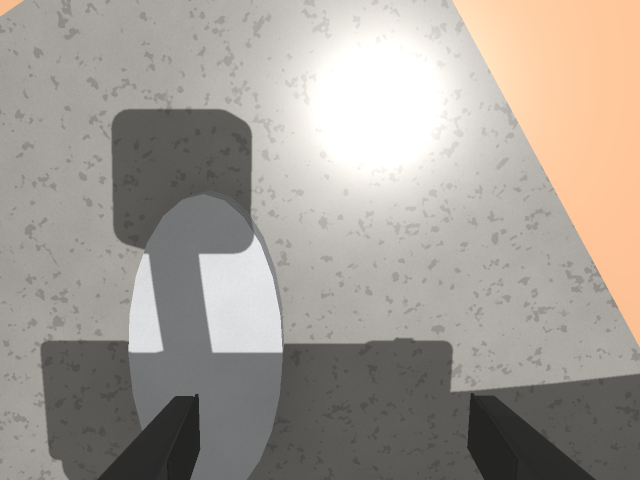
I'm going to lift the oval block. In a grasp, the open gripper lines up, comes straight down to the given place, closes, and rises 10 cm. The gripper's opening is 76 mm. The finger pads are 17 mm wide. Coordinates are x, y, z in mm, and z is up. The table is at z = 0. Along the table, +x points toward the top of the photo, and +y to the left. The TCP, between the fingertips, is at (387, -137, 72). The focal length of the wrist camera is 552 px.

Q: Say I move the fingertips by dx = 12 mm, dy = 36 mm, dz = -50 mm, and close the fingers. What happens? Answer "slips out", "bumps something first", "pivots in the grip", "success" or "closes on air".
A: closes on air
